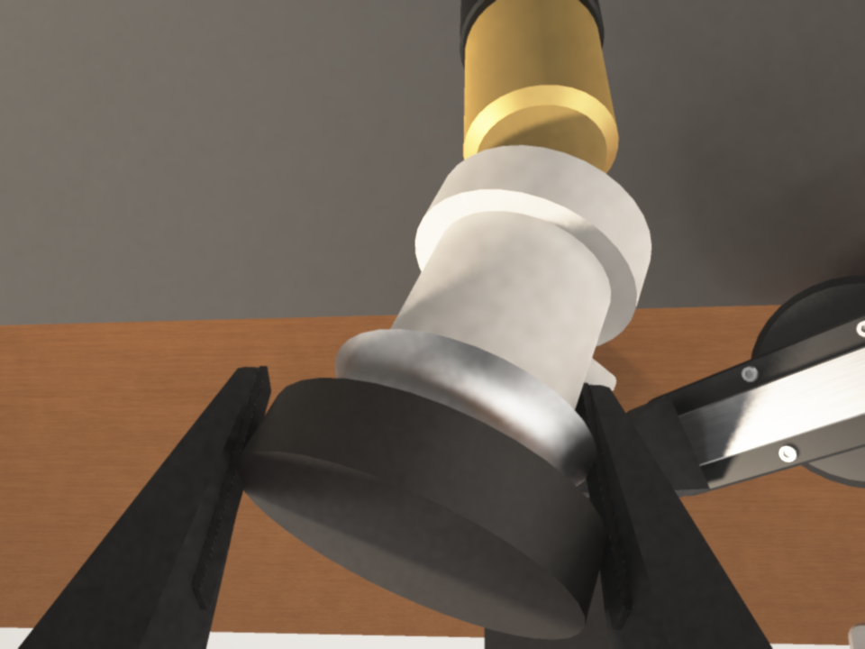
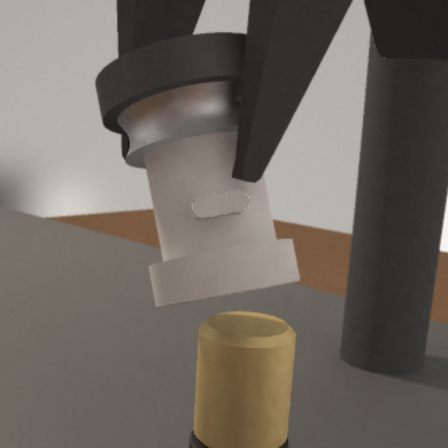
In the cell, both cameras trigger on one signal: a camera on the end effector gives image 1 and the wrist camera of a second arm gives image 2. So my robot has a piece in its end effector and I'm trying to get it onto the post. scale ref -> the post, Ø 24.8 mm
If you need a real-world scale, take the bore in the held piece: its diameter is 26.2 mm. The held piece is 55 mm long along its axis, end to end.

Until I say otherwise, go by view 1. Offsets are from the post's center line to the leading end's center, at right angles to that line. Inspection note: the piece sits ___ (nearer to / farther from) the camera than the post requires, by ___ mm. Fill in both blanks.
Farther from, 8 mm
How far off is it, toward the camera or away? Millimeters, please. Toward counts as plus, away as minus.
-8 mm
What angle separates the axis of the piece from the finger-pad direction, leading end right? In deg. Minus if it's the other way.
20
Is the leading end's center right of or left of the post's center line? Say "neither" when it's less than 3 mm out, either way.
neither
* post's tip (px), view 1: (540, 159)
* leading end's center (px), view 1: (539, 234)
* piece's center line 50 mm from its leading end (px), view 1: (417, 514)
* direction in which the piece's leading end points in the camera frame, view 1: [0.38, -0.76, 0.53]
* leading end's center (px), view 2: (228, 294)
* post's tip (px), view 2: (247, 323)
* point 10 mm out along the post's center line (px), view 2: (250, 285)
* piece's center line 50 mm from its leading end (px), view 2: (189, 92)
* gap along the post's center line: 9 mm
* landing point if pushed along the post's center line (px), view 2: (226, 329)
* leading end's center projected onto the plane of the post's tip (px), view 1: (536, 196)
